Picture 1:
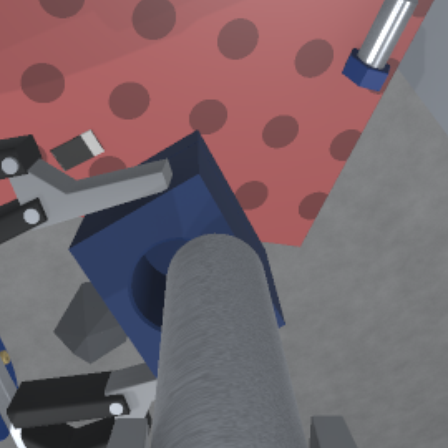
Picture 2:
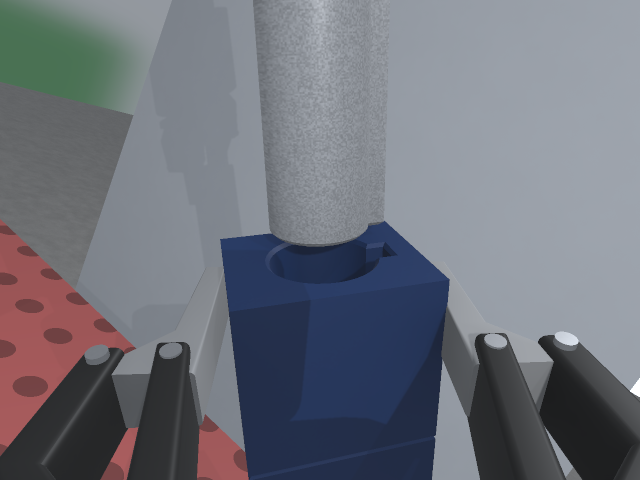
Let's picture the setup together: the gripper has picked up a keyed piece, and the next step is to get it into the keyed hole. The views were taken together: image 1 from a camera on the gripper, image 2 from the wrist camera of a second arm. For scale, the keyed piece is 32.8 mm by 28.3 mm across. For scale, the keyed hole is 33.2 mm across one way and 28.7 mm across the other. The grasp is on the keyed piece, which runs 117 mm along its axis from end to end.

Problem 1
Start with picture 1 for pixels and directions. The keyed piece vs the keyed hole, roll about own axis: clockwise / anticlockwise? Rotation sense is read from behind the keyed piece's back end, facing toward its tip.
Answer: anticlockwise

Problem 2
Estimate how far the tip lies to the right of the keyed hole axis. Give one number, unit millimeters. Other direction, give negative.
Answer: 10.5

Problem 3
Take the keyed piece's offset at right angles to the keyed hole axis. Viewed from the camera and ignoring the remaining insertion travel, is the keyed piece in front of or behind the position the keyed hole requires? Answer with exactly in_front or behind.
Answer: in_front

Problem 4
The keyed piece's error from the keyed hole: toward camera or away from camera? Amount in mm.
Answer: Toward camera, 3.8 mm.
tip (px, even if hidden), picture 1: (215, 279)
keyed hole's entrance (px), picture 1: (179, 288)
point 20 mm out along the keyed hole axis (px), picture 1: (178, 313)
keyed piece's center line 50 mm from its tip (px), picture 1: (221, 354)
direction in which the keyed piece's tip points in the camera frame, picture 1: [-0.02, -0.44, 0.90]
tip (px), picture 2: (318, 228)
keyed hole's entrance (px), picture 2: (322, 257)
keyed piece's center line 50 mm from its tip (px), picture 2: (313, 40)
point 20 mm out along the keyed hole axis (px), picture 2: (320, 185)
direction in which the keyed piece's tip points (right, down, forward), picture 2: [0.03, 0.92, 0.38]
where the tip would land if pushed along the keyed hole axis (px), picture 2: (319, 241)
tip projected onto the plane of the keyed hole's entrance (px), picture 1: (215, 275)
